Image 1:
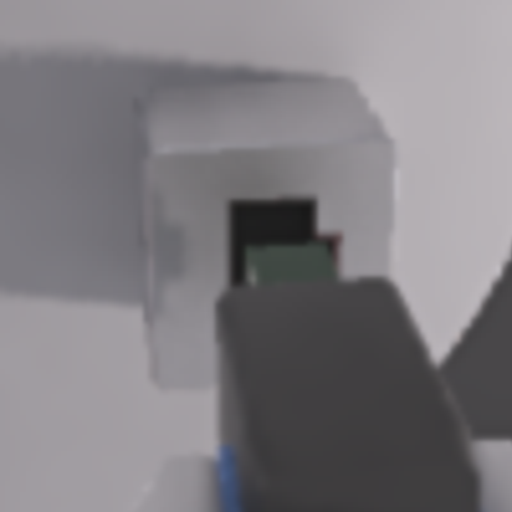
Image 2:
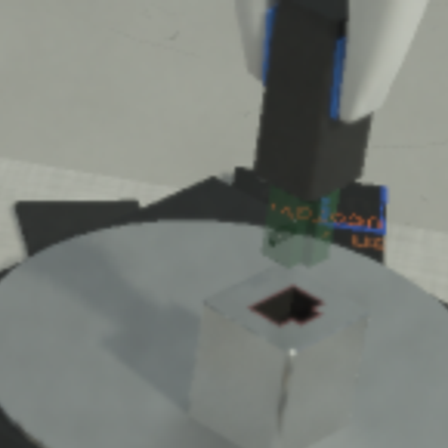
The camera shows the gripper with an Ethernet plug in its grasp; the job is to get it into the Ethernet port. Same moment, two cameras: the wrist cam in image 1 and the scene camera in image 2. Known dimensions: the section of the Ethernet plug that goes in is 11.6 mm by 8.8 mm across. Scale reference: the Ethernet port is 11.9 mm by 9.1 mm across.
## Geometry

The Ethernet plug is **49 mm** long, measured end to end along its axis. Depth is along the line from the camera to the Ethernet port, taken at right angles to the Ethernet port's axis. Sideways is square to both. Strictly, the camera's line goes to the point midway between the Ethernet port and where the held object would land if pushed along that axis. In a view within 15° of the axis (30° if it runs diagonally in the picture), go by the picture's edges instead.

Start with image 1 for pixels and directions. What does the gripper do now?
It's lined up and straight, so guide it straight in.

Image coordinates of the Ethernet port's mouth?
[272, 269]

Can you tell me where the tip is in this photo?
[286, 311]

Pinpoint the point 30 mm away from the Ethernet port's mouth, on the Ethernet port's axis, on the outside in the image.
[313, 392]

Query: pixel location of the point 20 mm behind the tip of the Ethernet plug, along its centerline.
[314, 400]

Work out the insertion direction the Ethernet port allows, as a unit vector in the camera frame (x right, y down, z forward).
[0.01, -0.48, 0.88]

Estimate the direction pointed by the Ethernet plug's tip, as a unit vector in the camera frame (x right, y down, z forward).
[0.01, -0.48, 0.88]

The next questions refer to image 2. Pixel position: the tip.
[295, 251]

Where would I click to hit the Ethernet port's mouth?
[286, 305]

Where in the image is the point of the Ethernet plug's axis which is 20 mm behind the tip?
[311, 150]

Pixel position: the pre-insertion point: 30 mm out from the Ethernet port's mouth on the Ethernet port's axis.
[310, 157]

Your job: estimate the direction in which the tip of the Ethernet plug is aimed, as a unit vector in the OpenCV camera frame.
[-0.07, 0.75, 0.66]

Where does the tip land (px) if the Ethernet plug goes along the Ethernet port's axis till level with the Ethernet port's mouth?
[286, 305]

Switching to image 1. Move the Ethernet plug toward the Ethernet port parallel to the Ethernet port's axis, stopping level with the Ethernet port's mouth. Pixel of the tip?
[272, 270]

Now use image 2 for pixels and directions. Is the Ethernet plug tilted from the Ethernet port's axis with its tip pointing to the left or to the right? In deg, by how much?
1° right

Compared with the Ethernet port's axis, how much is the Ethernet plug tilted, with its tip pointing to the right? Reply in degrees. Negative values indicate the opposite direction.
1
